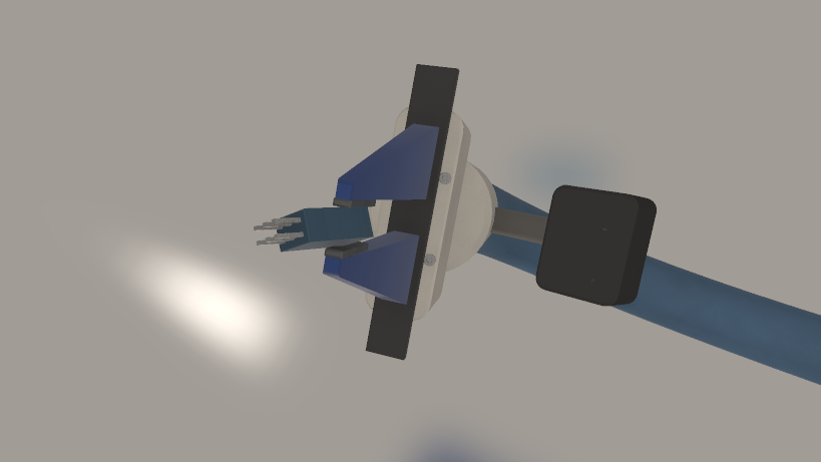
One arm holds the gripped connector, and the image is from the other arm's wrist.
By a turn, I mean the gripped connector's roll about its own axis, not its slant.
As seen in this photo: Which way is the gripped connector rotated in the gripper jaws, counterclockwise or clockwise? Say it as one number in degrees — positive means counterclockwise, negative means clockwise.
24

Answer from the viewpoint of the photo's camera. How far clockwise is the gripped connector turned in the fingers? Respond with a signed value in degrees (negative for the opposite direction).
-24

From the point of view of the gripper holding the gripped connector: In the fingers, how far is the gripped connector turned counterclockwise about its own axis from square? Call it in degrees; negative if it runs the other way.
-24

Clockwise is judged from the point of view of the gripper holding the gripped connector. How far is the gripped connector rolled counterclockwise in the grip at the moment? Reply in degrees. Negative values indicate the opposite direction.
-24
